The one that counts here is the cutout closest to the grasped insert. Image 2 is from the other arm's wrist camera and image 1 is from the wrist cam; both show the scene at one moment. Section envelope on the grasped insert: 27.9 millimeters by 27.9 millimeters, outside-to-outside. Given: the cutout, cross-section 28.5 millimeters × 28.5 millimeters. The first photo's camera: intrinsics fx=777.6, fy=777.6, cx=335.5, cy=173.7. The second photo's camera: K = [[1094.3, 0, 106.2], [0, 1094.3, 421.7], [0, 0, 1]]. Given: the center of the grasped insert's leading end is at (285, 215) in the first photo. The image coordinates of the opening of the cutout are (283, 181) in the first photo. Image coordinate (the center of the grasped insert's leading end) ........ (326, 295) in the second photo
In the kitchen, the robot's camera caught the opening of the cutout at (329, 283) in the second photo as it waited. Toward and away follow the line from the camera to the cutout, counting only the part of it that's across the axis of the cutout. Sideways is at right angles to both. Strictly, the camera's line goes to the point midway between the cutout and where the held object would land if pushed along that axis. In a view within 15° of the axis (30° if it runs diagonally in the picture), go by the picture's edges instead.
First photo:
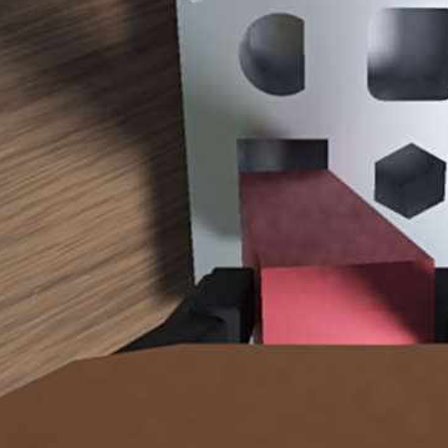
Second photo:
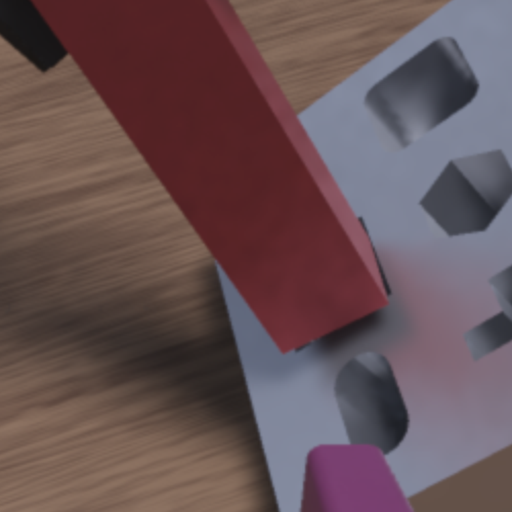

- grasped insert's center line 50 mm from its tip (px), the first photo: (303, 251)
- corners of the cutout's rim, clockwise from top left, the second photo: (272, 275), (361, 215), (391, 293), (296, 353)
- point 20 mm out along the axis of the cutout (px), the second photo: (285, 245)
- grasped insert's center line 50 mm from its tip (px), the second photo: (228, 142)
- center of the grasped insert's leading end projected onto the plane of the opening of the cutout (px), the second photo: (339, 306)
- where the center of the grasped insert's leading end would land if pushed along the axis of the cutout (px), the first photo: (286, 207)
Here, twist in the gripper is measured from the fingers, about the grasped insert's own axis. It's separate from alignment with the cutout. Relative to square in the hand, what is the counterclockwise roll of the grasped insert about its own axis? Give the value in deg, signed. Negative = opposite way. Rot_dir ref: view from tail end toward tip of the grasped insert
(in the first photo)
1
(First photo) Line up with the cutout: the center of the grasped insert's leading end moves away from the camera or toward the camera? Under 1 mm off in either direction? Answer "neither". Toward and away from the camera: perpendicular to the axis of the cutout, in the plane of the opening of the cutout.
toward
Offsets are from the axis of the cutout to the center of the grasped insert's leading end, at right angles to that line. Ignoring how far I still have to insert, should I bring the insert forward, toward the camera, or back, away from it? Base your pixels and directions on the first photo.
I should bring it forward.
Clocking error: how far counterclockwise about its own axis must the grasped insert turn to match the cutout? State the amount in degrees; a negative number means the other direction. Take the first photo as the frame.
0
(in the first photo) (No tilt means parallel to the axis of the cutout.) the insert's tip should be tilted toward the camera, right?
yes
